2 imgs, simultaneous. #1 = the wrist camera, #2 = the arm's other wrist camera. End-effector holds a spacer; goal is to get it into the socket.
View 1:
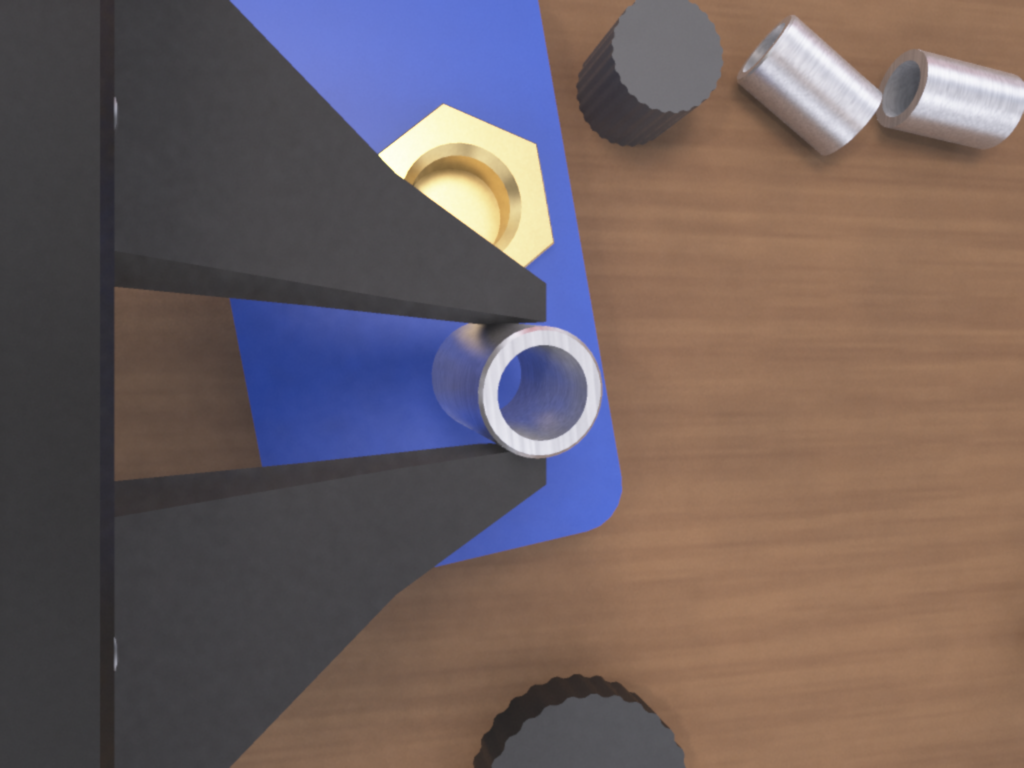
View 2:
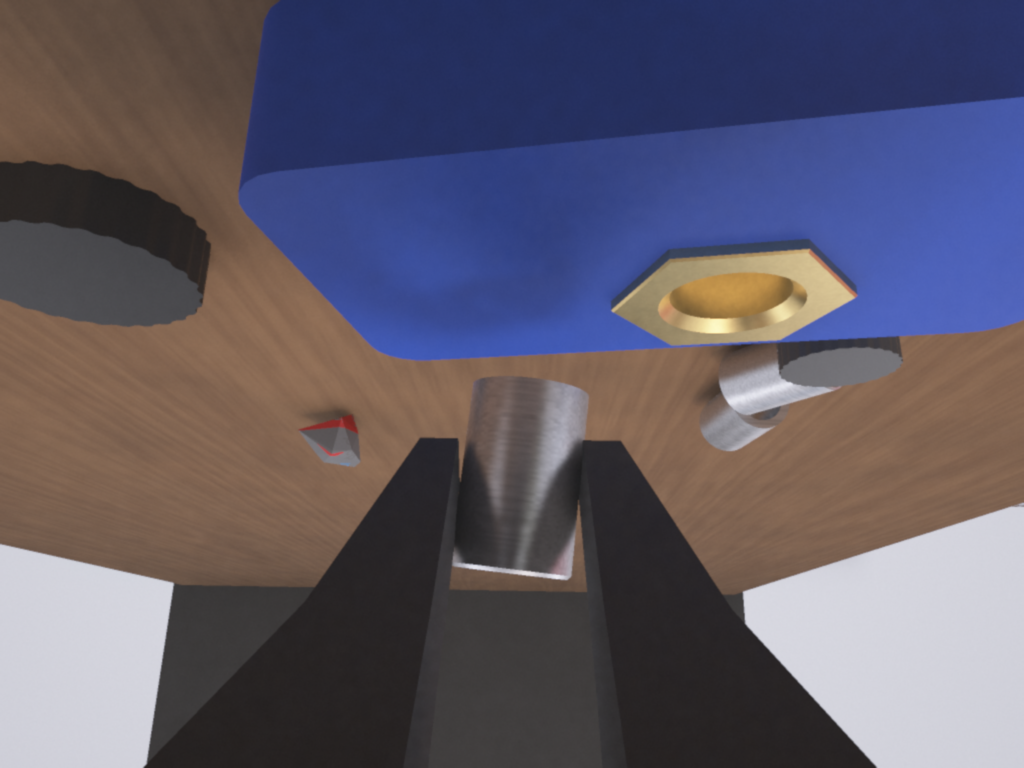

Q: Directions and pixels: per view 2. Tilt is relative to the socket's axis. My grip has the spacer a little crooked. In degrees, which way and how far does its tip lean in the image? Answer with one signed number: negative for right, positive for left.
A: -7°
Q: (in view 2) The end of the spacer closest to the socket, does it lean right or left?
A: It leans right.
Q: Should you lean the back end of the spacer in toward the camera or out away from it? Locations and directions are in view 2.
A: toward
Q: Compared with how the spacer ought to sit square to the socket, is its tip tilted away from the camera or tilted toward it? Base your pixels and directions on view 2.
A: Toward it
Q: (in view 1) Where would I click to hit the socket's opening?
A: [461, 204]
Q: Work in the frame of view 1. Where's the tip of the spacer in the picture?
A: [484, 374]
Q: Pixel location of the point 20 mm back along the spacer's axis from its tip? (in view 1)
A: [520, 386]
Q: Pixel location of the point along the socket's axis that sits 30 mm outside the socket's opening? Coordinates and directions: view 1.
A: [490, 164]
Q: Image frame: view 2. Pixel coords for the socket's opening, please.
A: [731, 305]
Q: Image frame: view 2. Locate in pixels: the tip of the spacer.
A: [530, 391]
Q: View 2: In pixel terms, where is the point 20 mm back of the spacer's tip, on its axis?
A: [517, 509]
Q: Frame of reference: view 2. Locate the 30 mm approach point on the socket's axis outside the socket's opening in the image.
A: [744, 475]
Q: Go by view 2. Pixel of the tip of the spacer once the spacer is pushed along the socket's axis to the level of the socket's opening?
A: [531, 306]
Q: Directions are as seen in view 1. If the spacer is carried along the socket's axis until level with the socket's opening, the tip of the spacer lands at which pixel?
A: [469, 375]
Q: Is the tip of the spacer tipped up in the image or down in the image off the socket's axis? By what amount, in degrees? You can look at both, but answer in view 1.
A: 6 degrees up
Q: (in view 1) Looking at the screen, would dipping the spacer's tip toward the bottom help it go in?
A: Yes
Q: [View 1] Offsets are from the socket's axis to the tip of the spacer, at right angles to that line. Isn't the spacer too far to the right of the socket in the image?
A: Yes
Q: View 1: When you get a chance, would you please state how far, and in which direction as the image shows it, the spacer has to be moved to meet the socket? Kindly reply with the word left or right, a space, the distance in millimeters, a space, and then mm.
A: left 2 mm
